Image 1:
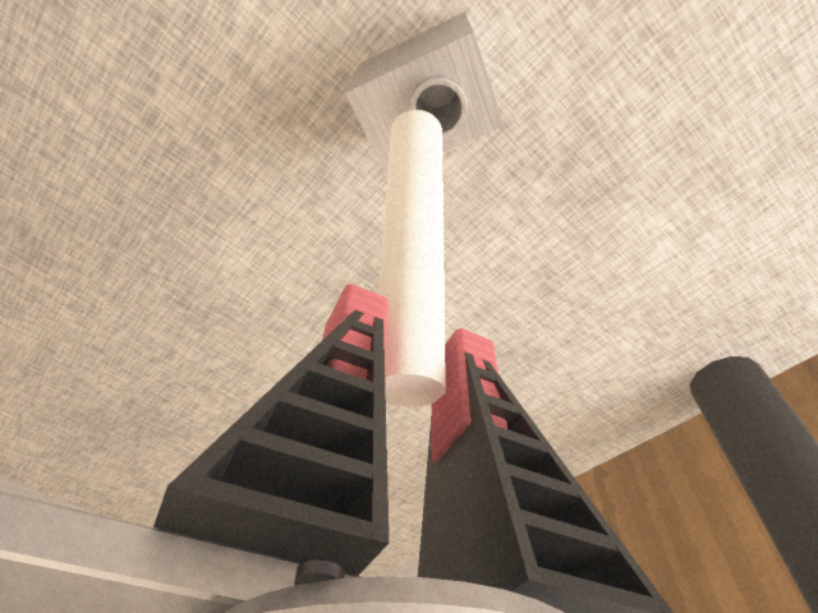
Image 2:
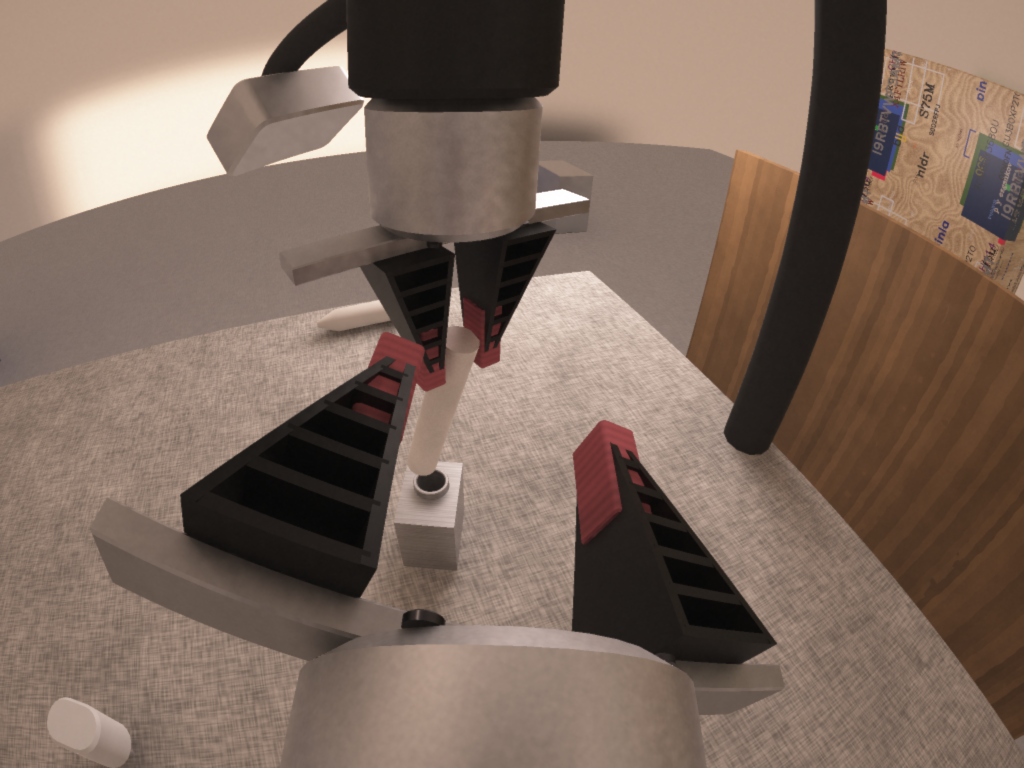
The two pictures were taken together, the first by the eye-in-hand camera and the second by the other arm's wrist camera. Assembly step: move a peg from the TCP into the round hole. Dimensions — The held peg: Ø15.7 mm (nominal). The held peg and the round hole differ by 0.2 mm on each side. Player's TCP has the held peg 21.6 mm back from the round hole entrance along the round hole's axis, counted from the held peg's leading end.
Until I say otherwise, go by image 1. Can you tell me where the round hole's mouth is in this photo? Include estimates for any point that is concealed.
[438, 110]
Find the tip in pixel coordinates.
[416, 132]
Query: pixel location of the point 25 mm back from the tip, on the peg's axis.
[414, 187]
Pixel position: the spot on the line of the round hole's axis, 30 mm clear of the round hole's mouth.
[440, 140]
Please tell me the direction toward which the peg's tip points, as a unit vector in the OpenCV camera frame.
[0.02, -0.82, 0.57]
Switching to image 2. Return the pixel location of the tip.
[421, 462]
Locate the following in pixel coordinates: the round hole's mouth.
[430, 480]
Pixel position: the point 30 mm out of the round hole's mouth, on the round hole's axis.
[427, 442]
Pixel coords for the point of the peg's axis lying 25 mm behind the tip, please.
[430, 434]
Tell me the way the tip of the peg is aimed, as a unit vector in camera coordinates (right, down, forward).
[-0.30, 0.66, 0.69]
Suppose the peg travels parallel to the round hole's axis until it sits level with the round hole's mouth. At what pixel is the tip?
[424, 489]
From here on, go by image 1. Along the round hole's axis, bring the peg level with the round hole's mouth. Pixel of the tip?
[417, 111]
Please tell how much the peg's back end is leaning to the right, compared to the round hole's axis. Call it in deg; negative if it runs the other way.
-1.0
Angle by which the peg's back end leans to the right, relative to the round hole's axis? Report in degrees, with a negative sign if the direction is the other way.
-1.0
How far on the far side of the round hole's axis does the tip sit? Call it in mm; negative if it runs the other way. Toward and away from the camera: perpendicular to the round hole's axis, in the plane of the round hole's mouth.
0.3
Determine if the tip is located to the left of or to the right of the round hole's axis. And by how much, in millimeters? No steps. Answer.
7.3 mm left
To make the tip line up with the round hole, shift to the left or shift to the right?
right
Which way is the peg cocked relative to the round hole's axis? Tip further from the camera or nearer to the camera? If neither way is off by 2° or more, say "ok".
nearer
